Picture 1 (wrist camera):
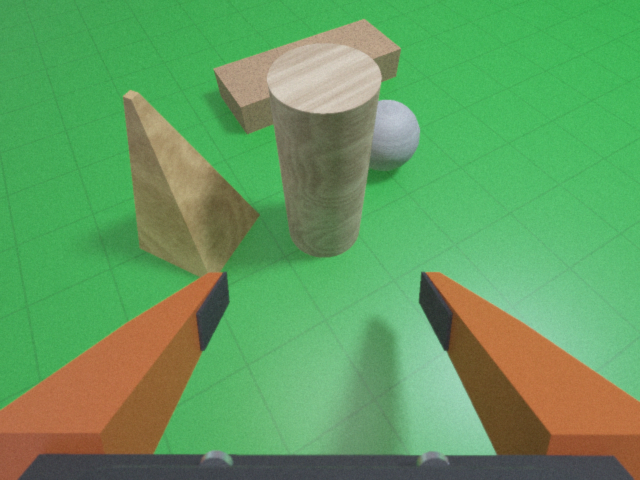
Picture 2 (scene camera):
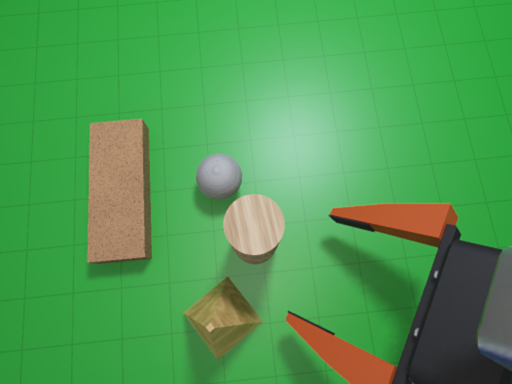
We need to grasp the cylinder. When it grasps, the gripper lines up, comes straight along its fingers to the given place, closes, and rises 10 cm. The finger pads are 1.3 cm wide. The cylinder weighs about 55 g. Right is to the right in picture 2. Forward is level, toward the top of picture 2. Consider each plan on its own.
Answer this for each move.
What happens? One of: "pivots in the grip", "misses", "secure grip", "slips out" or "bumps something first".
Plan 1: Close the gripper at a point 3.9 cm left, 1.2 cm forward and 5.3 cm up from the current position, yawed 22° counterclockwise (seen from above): secure grip
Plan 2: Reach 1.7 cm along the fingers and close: misses
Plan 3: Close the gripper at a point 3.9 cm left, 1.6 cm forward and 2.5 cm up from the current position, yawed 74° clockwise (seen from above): secure grip
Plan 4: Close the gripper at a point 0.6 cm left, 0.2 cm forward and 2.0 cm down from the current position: misses
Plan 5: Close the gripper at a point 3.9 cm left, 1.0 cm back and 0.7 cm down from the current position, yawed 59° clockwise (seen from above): bumps something first
